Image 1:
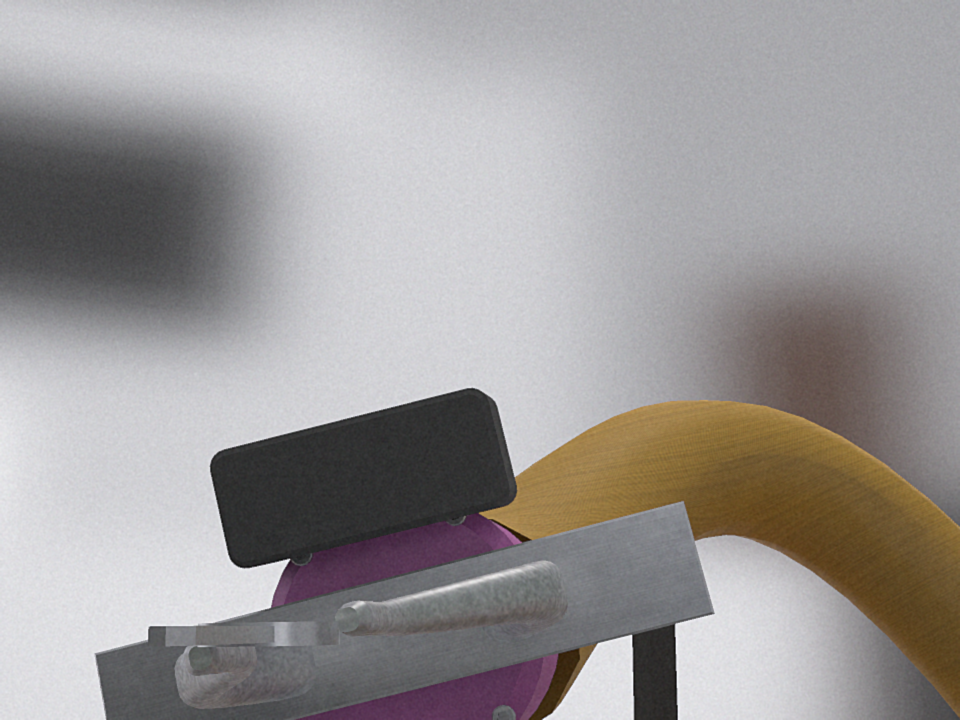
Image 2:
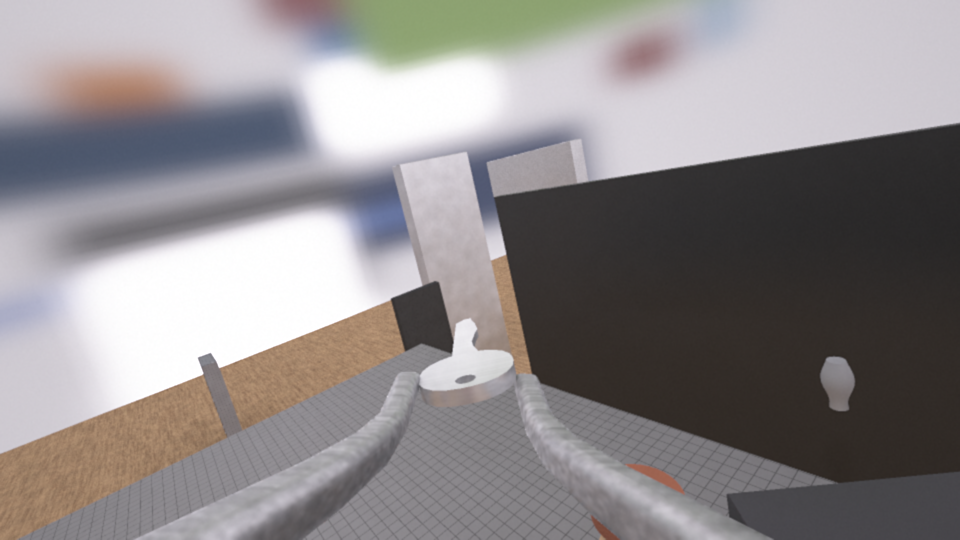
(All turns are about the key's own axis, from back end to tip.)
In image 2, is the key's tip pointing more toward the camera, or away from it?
Away
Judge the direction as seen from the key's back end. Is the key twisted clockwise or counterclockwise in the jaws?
Counterclockwise
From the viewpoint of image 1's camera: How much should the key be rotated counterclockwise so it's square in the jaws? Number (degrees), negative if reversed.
+13
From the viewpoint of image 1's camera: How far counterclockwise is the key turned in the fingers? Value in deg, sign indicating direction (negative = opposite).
-13
